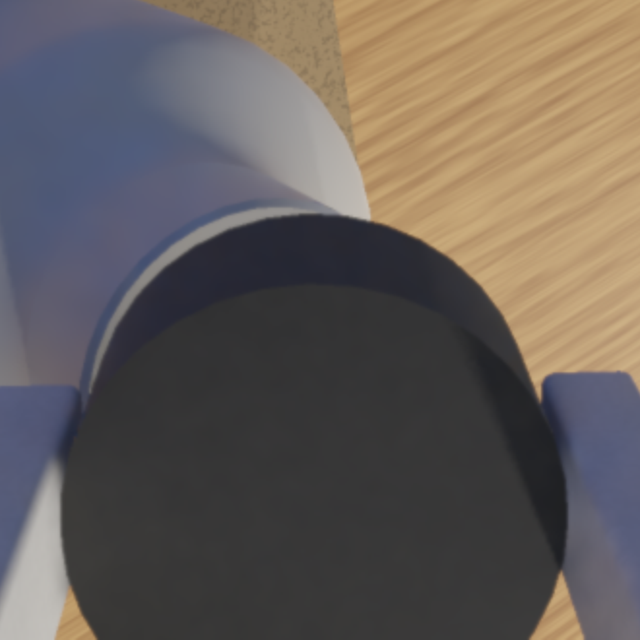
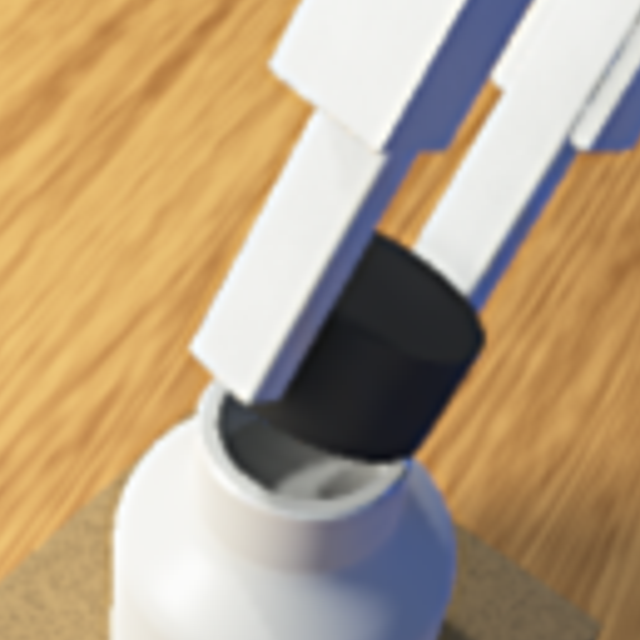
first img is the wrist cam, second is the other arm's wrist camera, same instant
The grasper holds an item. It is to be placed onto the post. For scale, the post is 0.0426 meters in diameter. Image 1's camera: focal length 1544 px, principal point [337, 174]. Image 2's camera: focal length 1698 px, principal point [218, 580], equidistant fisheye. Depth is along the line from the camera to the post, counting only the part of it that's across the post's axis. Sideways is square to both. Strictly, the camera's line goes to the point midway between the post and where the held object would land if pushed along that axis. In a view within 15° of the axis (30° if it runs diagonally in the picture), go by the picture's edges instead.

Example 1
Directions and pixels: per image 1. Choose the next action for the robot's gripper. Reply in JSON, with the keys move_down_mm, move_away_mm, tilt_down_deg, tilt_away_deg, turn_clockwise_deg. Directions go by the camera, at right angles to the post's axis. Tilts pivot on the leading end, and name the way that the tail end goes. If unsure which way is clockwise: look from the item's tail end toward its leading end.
{"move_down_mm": -0.1, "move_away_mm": 0.0, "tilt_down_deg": -18, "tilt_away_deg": 21, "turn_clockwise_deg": 0}
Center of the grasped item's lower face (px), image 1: [312, 423]
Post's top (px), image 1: [258, 380]
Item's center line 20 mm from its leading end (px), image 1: [314, 508]
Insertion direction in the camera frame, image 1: [-0.49, -0.23, 0.84]
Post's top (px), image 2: [306, 426]
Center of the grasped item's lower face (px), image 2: [314, 382]
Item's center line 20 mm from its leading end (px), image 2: [364, 296]
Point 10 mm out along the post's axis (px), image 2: [312, 393]
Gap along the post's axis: 13 mm
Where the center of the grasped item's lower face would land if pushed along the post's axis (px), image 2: [307, 426]
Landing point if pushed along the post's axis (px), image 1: [258, 381]
